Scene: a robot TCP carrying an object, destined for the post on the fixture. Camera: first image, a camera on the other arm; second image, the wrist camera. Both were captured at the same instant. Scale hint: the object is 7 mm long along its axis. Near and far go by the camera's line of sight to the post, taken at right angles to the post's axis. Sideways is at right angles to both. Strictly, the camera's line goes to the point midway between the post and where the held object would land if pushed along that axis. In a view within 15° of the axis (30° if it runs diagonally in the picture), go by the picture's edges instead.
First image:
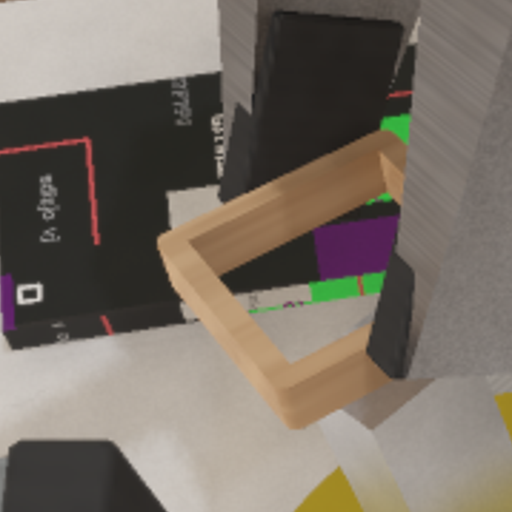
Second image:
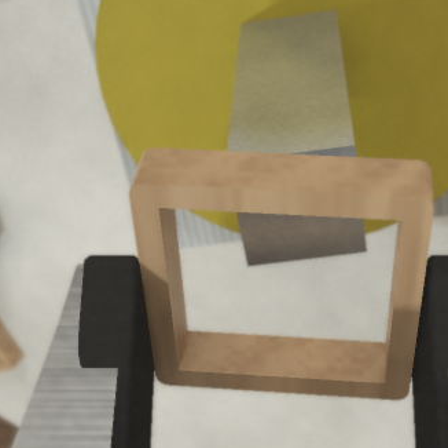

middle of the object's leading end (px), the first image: (348, 293)
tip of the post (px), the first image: (382, 360)
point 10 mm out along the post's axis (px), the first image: (357, 304)
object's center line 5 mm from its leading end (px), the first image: (340, 263)
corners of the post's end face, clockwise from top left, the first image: (292, 373), (393, 294), (474, 348), (371, 431)
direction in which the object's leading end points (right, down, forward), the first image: [0.08, 0.66, 0.75]
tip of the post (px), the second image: (298, 208)
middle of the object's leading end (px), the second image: (285, 262)
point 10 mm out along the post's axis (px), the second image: (299, 250)
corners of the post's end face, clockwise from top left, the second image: (225, 162), (354, 145), (367, 252), (247, 266)
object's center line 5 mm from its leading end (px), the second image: (281, 290)
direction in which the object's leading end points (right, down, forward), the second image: [0.09, -0.66, 0.75]
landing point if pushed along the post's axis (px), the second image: (285, 203)
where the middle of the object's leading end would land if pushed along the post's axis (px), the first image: (383, 371)

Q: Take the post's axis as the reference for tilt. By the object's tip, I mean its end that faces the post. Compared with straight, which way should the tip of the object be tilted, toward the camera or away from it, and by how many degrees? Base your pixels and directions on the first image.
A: Toward the camera, 4°

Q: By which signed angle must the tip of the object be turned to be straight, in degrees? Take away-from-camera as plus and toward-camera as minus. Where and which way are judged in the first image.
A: -4°

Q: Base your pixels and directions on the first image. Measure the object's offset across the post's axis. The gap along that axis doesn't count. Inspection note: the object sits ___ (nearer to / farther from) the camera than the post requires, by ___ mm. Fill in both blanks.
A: Nearer to, 2.0 mm

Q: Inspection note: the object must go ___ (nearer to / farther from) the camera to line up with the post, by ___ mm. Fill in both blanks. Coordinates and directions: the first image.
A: Farther from, 2.0 mm

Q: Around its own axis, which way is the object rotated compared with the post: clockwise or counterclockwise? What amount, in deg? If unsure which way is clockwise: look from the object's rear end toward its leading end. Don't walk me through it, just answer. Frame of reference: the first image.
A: clockwise, 8°

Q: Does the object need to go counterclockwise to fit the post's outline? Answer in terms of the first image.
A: Yes

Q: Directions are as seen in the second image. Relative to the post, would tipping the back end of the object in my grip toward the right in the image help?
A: Yes

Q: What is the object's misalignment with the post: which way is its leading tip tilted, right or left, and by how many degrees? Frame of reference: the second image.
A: Right, 5 degrees
